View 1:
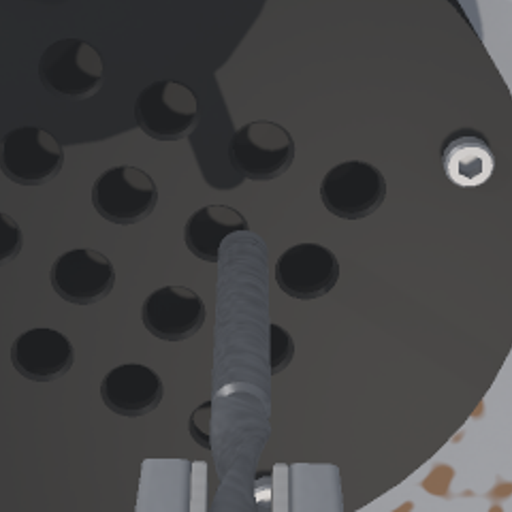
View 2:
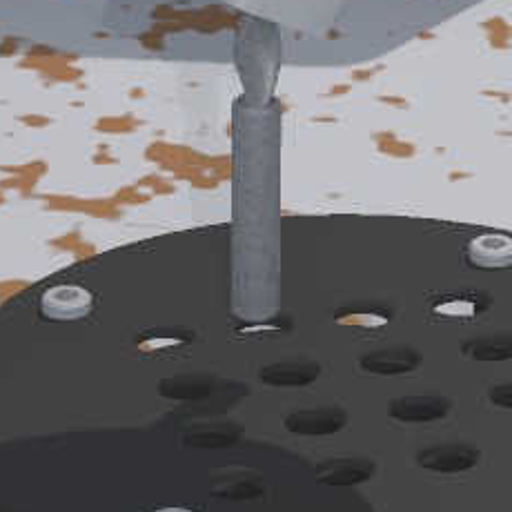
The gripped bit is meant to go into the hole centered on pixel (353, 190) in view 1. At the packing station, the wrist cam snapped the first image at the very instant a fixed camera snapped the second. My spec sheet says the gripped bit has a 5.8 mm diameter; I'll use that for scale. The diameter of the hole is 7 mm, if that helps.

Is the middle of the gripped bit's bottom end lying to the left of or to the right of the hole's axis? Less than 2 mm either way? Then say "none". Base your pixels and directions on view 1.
Left
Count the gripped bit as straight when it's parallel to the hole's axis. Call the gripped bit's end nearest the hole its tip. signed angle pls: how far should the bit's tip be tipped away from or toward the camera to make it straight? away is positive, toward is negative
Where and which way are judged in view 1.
-2°
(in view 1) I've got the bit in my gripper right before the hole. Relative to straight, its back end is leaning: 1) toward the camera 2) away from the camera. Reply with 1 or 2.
1
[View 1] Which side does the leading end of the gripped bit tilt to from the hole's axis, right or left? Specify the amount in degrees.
3 degrees right
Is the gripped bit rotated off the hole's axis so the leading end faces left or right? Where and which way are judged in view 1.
Right
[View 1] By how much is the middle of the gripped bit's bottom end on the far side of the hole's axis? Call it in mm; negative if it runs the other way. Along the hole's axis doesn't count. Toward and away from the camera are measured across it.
0.9
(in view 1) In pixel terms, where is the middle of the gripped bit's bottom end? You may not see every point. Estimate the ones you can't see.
(243, 249)
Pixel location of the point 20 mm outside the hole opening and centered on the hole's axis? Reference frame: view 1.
(378, 285)
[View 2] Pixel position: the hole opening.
(162, 337)
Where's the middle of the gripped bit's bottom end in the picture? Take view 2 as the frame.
(255, 312)
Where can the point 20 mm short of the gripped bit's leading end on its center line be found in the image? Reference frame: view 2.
(256, 165)
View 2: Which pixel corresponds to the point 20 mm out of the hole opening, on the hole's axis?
(159, 189)
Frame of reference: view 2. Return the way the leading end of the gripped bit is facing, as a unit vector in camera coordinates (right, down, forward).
[0.00, 0.89, 0.45]
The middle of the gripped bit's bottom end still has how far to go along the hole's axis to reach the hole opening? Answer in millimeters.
7.6 mm
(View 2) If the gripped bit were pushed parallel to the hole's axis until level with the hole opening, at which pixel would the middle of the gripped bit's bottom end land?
(256, 368)
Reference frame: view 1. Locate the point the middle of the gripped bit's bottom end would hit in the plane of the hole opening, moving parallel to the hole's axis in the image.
(240, 215)
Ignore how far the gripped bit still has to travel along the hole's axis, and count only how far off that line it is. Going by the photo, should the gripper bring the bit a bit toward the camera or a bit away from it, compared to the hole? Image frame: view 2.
A bit away from the camera, 8.8 mm.
